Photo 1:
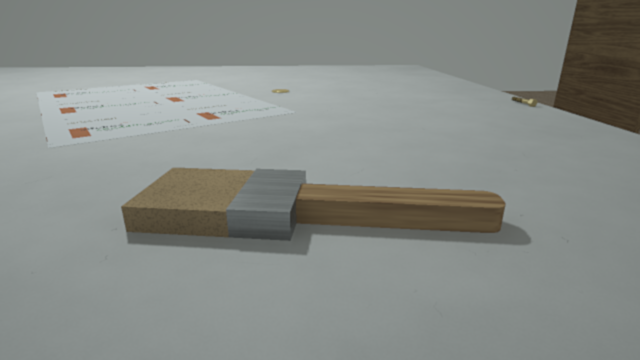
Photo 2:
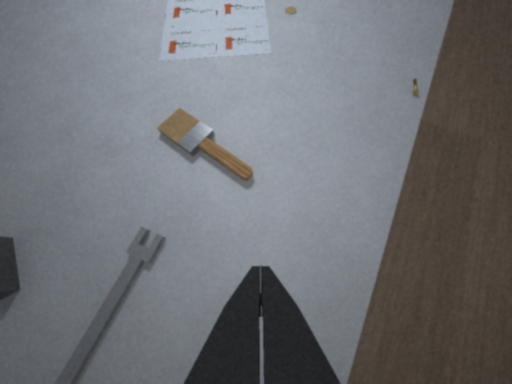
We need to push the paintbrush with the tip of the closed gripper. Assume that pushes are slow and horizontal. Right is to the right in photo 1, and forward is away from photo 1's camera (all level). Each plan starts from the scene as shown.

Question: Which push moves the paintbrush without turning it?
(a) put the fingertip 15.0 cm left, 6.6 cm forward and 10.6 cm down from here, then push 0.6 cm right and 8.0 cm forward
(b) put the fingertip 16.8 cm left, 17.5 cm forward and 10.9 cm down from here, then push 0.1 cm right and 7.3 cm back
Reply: (b)
